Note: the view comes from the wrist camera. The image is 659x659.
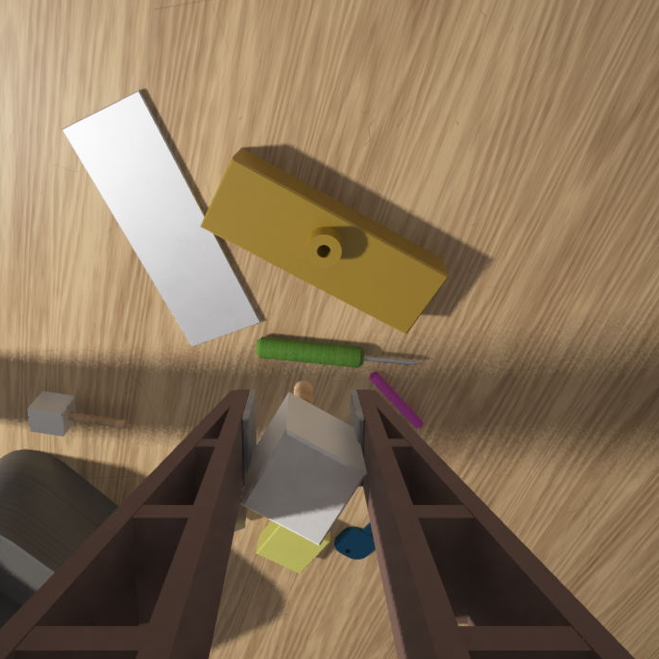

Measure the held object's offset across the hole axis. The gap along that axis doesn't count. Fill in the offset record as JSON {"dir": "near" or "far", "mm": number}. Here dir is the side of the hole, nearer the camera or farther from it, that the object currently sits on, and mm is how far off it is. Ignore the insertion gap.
{"dir": "far", "mm": 3.6}
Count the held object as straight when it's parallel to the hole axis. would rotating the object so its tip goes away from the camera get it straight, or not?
no
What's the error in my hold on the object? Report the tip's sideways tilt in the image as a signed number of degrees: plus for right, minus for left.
-3°
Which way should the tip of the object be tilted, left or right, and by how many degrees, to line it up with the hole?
Right, 3 degrees
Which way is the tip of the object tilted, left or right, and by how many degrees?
Left, 3 degrees
